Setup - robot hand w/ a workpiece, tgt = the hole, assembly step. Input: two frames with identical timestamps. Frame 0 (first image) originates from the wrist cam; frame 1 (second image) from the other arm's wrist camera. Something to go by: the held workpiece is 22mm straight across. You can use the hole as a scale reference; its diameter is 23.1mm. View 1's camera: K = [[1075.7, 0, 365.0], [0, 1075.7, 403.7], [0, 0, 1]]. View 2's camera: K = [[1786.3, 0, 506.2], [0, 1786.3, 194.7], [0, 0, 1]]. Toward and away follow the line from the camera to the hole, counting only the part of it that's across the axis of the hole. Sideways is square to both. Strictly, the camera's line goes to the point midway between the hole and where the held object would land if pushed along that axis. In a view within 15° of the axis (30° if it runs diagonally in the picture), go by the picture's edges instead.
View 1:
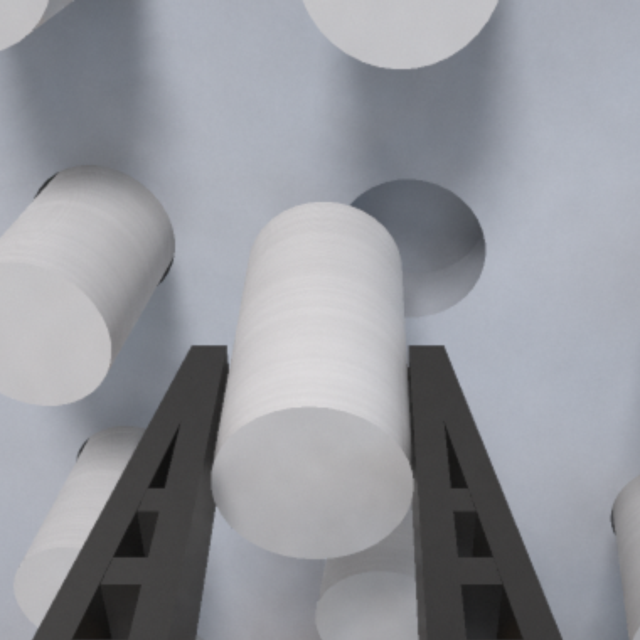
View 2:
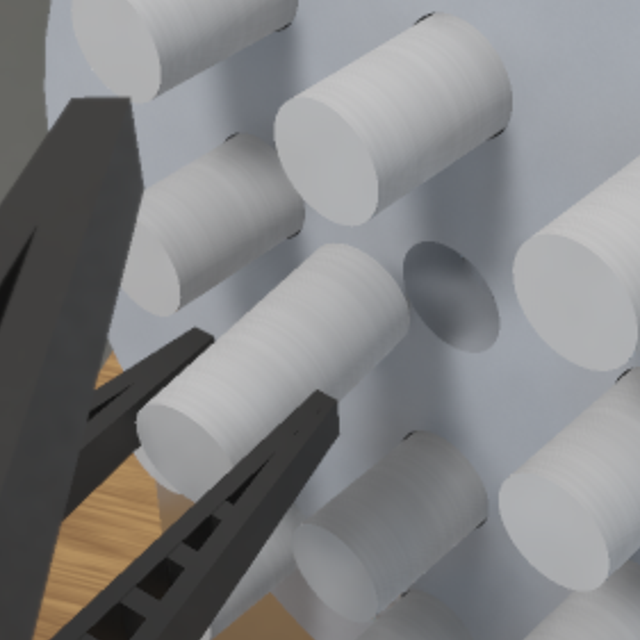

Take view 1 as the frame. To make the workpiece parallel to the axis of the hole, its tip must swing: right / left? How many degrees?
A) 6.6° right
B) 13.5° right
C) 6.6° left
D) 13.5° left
A
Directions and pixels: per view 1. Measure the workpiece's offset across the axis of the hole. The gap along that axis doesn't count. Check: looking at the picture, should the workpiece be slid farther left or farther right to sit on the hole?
Farther right
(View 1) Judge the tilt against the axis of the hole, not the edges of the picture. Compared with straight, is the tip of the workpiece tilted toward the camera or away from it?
The tip is tilted 1.6° toward the camera.
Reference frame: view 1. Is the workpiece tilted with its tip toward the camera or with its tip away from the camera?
It's tilted 1.6° with its tip toward the camera.
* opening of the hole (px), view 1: (409, 250)
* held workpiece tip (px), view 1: (325, 271)
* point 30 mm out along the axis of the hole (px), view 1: (392, 353)
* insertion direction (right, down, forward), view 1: [0.11, -0.56, 0.82]
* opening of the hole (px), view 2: (450, 297)
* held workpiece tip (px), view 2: (359, 294)
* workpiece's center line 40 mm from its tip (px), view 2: (212, 434)
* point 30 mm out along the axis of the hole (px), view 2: (334, 384)
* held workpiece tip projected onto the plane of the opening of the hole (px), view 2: (403, 262)
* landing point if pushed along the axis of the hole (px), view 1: (335, 236)
